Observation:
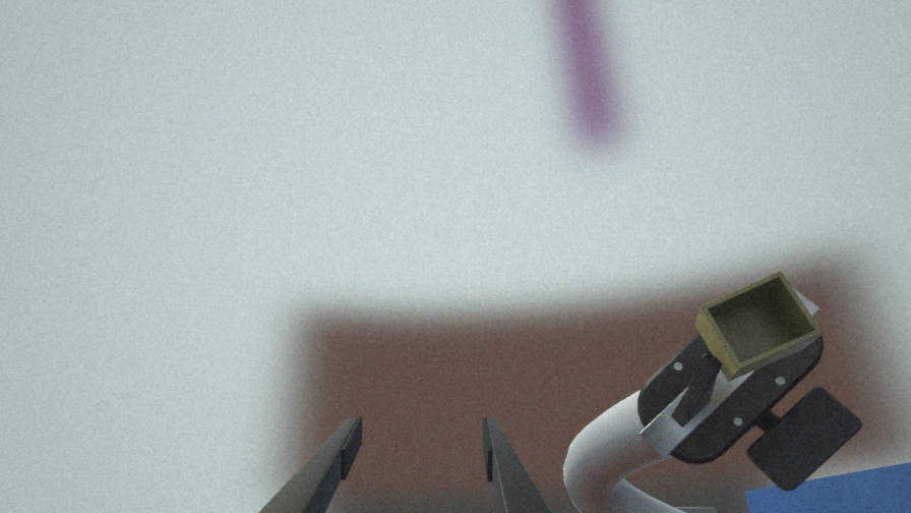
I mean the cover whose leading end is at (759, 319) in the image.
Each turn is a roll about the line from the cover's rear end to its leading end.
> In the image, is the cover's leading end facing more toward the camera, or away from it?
toward

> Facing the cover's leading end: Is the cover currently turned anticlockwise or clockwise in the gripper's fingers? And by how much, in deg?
19° clockwise
